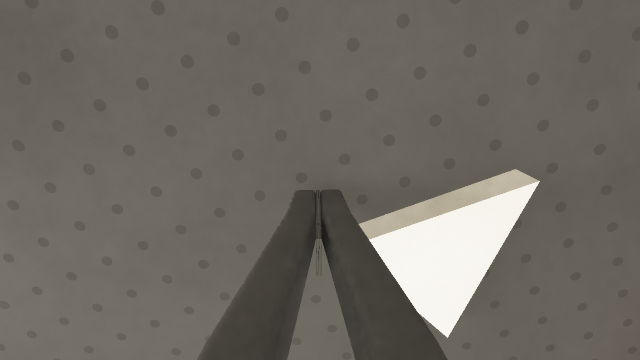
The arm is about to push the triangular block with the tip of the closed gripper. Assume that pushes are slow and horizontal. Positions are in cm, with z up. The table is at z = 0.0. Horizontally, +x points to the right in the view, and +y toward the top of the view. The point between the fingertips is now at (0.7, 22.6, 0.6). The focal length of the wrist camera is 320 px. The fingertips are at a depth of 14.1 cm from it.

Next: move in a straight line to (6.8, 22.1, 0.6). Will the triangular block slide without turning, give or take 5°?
No
